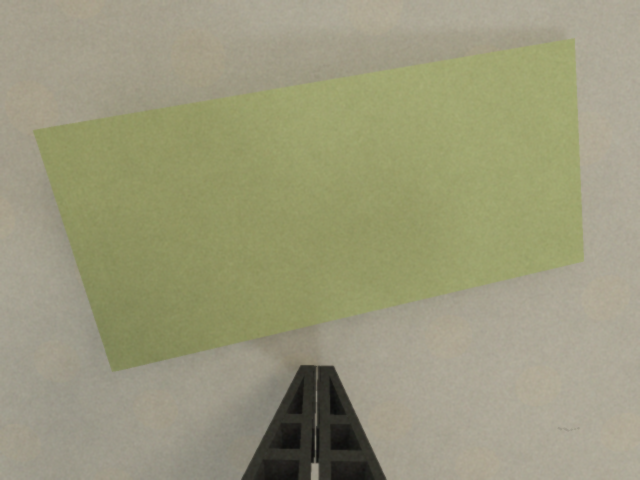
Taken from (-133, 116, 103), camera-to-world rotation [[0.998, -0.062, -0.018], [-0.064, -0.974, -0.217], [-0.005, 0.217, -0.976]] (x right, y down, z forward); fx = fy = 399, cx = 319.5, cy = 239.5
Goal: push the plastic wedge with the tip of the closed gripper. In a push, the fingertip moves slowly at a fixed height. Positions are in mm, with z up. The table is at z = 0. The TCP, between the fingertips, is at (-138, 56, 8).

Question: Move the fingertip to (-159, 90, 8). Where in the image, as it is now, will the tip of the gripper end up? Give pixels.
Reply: (226, 264)

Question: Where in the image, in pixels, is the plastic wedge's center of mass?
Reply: (283, 212)

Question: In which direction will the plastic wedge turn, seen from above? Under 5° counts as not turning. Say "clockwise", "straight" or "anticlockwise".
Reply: clockwise
